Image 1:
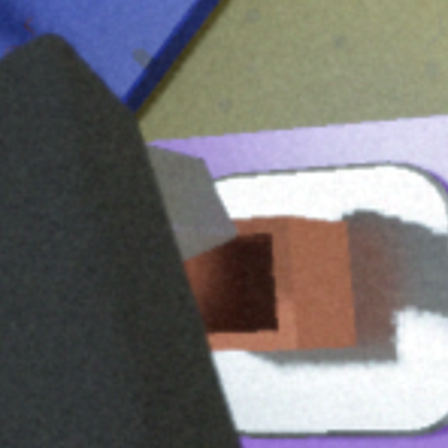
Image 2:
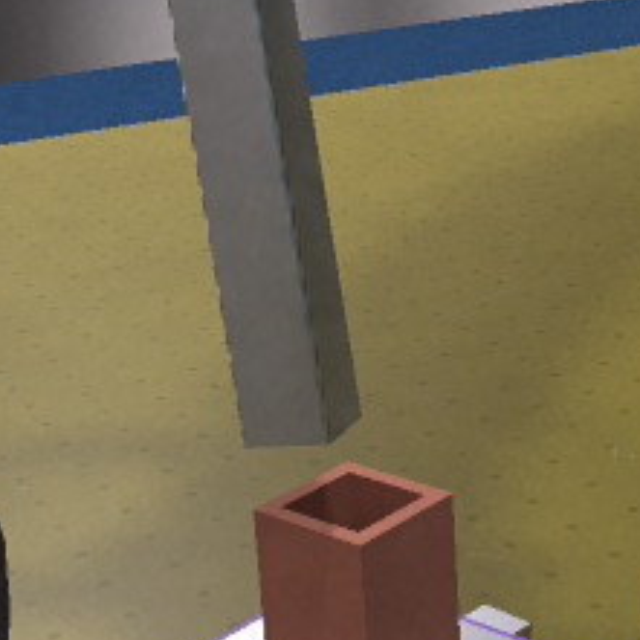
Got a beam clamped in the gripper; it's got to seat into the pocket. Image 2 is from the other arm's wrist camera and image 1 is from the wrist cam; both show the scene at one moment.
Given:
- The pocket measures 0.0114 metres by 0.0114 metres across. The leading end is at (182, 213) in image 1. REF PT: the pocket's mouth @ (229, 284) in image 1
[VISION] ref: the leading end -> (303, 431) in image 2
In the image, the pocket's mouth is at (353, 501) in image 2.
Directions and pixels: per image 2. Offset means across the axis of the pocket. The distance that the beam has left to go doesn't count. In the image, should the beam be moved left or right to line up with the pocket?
Right
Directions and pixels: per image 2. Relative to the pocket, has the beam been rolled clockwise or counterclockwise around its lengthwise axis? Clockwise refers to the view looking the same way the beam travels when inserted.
counterclockwise
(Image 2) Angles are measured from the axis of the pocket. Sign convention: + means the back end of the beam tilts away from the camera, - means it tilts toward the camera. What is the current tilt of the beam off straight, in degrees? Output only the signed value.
+6.6
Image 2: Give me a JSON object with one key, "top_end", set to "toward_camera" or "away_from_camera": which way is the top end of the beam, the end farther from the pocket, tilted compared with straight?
{"top_end": "away_from_camera"}
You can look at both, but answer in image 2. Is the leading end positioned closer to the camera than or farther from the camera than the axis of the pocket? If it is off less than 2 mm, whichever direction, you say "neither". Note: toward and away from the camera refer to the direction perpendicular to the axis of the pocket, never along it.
closer
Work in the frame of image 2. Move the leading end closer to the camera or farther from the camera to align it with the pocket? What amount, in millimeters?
6.3 mm farther
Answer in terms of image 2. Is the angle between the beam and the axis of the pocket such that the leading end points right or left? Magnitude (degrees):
5.2° right
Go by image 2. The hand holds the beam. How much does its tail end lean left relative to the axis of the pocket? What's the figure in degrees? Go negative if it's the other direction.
5.2
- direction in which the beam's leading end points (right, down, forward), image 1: [0.36, 0.17, 0.92]
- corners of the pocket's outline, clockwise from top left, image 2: (280, 507), (348, 471), (425, 495), (358, 532)
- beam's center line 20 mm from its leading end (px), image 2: (272, 246)
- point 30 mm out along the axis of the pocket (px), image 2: (335, 241)
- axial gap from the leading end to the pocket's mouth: 11.2 mm
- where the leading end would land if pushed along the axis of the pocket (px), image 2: (311, 529)
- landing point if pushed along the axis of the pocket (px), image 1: (217, 217)
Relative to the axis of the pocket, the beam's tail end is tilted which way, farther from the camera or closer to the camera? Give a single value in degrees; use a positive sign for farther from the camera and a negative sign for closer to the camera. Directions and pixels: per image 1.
-8.4
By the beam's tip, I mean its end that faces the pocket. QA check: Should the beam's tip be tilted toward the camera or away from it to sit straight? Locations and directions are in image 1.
The tip should be tilted 8.4° toward the camera.
